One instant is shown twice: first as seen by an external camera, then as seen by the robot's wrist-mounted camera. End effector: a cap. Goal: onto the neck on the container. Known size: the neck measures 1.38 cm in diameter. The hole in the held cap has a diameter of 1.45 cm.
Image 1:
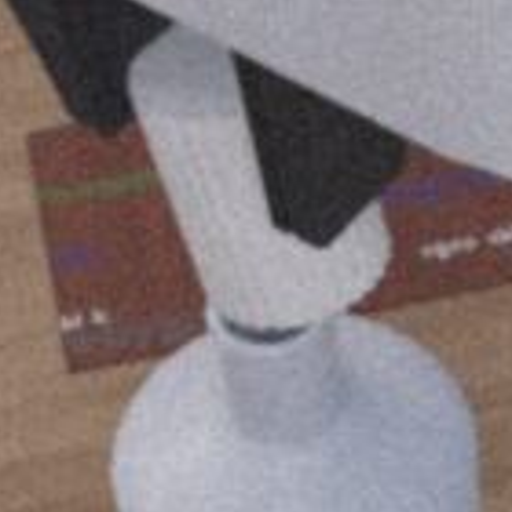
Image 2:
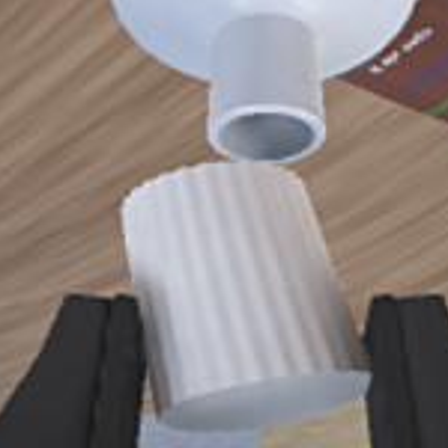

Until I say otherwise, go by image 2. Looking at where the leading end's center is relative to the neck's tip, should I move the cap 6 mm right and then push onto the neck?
Not yet. Swing the cap's back end 12° left, pivoting on its leading end. Then make that move, and push it straight on.
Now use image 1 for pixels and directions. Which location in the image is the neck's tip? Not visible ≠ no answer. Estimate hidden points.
[269, 306]
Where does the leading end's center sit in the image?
[297, 264]
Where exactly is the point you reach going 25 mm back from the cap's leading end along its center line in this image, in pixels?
[232, 72]
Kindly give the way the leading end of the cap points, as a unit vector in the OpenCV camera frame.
[0.19, 0.67, 0.72]
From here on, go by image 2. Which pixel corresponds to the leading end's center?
[214, 204]
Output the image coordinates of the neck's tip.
[266, 137]
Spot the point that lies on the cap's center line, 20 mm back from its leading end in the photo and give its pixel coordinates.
[253, 351]
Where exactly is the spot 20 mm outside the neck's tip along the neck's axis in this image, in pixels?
[268, 272]
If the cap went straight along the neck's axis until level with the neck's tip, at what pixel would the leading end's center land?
[217, 135]
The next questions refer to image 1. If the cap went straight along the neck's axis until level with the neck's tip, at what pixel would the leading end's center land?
[307, 330]
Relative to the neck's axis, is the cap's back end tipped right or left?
Left
